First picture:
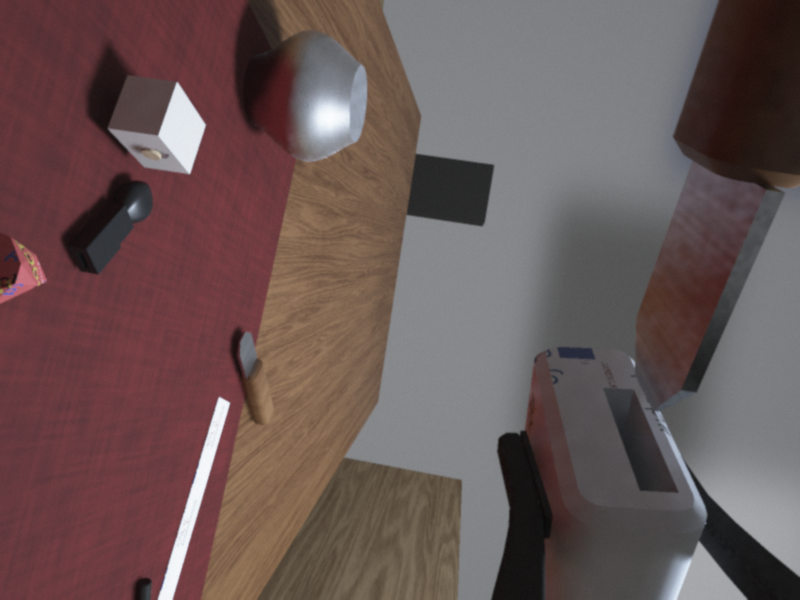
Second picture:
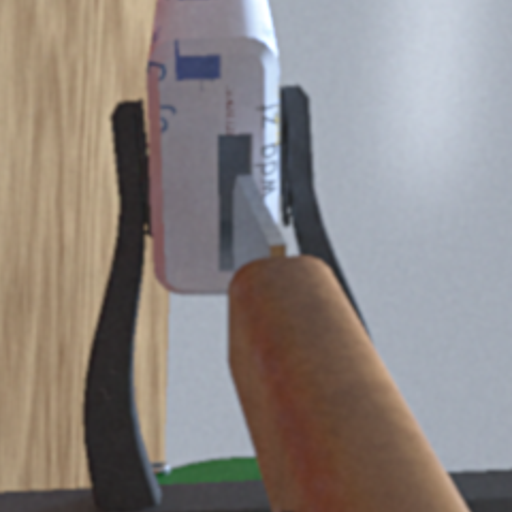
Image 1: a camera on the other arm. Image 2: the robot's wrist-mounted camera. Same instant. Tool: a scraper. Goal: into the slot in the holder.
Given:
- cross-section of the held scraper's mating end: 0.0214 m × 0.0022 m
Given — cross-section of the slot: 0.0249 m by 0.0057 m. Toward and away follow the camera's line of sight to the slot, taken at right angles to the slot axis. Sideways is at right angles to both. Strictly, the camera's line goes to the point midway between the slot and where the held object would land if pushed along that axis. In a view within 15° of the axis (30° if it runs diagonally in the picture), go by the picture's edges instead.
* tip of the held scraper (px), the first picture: [646, 392]
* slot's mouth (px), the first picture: [636, 434]
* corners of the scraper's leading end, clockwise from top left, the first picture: [634, 375], [641, 376], [660, 411], [652, 410]
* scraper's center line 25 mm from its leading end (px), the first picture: [703, 249]
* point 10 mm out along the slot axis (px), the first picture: [649, 387]
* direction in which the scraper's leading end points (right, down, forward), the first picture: [-0.13, 0.88, 0.46]
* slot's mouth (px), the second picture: [235, 204]
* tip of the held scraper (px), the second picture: [236, 223]
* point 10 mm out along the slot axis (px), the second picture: [237, 228]
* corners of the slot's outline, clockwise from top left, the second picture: [217, 134], [252, 133], [252, 271], [219, 271]
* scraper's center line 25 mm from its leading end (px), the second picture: [263, 284]
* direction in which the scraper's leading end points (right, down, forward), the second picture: [0.00, -0.36, 0.93]
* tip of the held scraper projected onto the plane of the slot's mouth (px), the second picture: [235, 202]
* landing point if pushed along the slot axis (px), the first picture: [636, 433]
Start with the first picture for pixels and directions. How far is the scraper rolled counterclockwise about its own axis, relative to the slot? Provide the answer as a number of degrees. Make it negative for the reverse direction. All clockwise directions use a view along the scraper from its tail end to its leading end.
0
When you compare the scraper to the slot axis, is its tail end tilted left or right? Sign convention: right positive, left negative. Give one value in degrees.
+5
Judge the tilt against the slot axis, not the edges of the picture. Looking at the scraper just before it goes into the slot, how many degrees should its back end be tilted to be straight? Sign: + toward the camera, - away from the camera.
+5°
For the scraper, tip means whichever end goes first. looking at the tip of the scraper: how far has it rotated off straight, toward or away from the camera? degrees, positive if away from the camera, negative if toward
-5°
